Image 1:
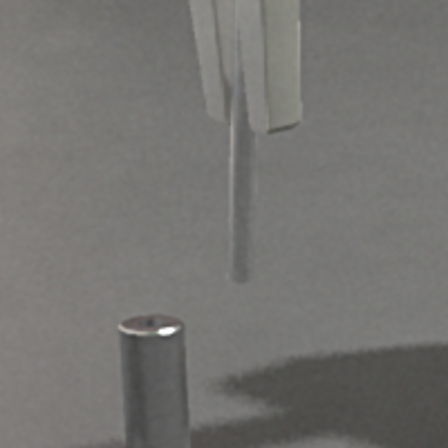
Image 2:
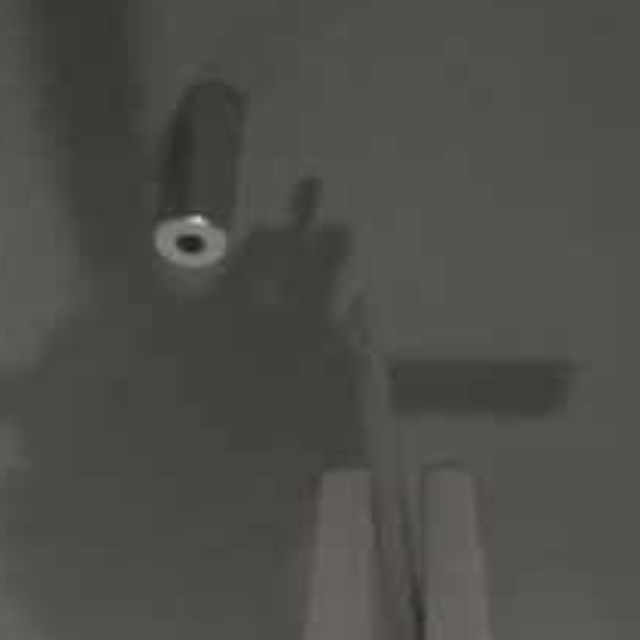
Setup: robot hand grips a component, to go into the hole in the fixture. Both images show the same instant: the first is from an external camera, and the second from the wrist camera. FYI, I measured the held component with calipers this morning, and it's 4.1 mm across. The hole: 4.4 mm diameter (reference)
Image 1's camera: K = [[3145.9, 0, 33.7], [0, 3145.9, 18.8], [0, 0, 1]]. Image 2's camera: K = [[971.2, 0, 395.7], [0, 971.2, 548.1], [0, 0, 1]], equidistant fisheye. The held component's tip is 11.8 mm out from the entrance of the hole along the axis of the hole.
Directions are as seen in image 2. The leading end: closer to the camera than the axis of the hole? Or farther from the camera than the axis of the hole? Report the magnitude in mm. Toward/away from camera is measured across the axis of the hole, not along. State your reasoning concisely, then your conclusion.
Image 2: leading end at (362, 302), hole at (190, 244)
Image 1: leading end at (240, 278), hole at (151, 323)
Let g be the gap along the axis, d the offset away from image 2's camera, and s the offset to the right in image 2
s ≈ 23.3 mm
In image 2 it looks 4.2 mm out along the axis: 0.78 g + 0.63 d - 0.07 s = 4.2
In image 1 it looks 14.2 mm across the axis (right is positive): -0.92 d + 0.4 s = 14.2
Solving: g = 11.8 mm, d = -5.3 mm
Answer: Closer, 5.3 mm
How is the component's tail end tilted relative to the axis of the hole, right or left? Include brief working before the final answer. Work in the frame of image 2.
Leading end at (362, 302)
30 mm back along its center line: (390, 516)
If it were straight, that would be at (357, 517)
The difference has a component of 32.0 px right
At about 8.77 px/mm, that's 32.0 / 8.77 = 3.6 mm
Its tail end leans asin(3.6 / 30) = 7° that way, so its leading end points left
Answer: Right
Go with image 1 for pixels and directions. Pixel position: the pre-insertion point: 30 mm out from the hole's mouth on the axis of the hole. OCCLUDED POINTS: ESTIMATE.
(141, 142)
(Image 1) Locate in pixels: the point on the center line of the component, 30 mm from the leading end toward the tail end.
(244, 94)
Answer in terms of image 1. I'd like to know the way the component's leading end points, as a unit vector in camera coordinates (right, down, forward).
[0.00, 0.96, 0.28]
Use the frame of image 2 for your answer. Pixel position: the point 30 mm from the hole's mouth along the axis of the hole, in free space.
(164, 434)
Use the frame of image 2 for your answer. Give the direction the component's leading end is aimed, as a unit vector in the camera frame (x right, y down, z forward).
[-0.12, -0.92, 0.36]
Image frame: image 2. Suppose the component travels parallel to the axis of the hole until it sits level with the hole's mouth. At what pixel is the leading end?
(363, 232)
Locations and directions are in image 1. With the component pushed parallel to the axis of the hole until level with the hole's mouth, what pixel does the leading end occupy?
(244, 351)
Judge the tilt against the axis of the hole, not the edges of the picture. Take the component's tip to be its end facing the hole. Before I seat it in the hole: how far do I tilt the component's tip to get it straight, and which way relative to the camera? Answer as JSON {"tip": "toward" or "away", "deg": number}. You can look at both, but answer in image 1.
{"tip": "toward", "deg": 6}
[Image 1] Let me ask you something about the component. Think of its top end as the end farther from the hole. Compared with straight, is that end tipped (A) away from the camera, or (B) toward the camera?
B
